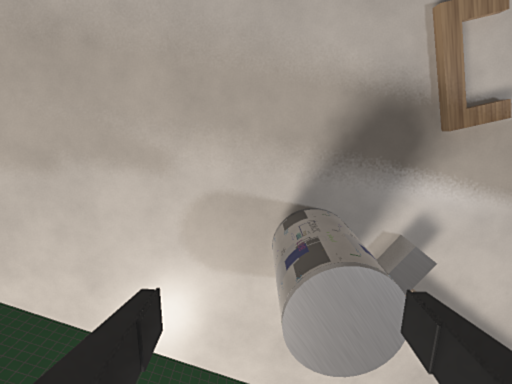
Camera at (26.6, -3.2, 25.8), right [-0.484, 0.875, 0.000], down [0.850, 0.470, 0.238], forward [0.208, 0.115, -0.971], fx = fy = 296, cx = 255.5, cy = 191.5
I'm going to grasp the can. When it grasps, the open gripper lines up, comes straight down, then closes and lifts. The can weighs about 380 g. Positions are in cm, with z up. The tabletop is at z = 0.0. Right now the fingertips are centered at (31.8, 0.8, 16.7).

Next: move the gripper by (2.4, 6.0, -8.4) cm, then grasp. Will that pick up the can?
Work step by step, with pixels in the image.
Open fingertips: (268, 296) and (395, 297)
Their height above the table: 8.3 cm
Way in: clear.
The fingers overlap it by 2.7 cm from their tips.
Width at the pads: 7.3 cm
Once gripped, the pads press on it head-on.
Weight: about 380 g
Center of mass: (324, 275), 0.0 cm horizontally from the middle of where it's gripped
The pads can hold that.
Answer: Yes.
